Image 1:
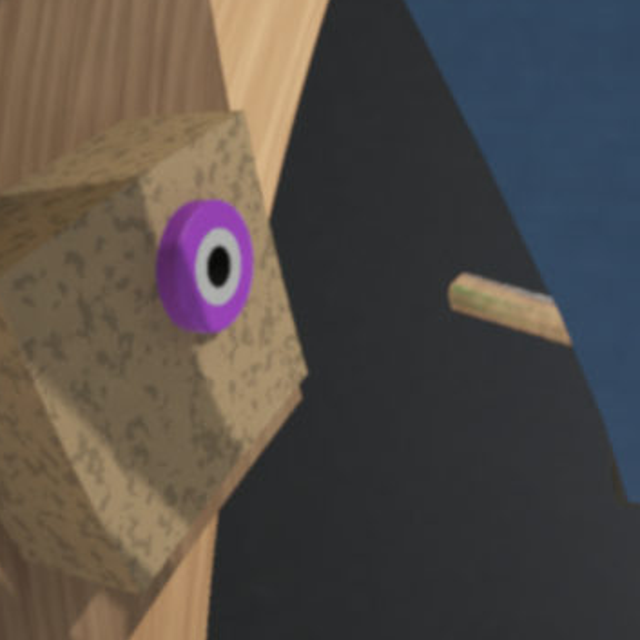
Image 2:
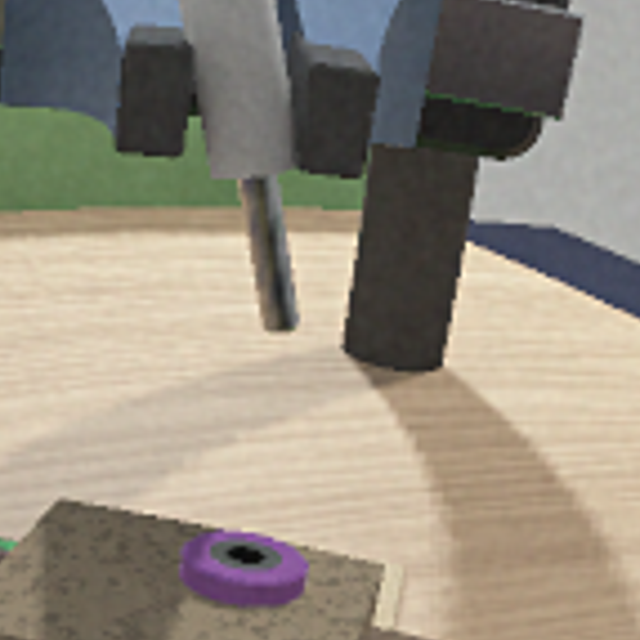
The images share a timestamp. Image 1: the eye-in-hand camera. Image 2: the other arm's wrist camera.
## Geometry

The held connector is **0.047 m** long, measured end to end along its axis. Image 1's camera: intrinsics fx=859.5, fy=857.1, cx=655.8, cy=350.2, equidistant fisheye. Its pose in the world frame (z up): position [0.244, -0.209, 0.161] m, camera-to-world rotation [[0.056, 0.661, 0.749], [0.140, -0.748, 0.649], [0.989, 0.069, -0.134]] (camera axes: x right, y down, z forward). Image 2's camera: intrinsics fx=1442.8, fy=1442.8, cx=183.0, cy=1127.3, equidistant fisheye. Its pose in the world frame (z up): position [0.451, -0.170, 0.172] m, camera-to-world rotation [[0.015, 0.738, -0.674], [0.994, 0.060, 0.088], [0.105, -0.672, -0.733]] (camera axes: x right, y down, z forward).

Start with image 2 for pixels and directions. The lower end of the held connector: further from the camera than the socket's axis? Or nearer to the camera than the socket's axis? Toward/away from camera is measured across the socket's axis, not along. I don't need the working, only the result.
nearer

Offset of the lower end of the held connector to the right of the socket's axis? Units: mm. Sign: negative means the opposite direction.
0.4

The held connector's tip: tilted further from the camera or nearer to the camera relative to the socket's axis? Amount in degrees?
2° further

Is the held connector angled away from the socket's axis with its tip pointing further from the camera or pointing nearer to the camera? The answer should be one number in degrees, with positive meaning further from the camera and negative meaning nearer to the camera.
2

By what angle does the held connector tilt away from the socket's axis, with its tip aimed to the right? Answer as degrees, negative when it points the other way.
16

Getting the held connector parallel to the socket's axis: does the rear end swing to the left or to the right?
right
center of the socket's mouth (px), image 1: [218, 266]
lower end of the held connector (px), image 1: [457, 290]
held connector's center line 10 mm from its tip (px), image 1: [544, 317]
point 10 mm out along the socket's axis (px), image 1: [293, 269]
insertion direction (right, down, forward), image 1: [-0.99, -0.07, 0.13]
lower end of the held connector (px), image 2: [282, 330]
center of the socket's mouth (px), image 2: [245, 555]
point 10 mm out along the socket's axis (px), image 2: [257, 476]
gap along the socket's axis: 28.1 mm
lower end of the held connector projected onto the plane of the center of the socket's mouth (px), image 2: [247, 563]
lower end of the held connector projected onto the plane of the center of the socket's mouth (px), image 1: [226, 279]

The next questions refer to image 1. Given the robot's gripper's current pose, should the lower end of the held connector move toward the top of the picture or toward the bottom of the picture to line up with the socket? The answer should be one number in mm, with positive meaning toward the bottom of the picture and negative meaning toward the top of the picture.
-1.4
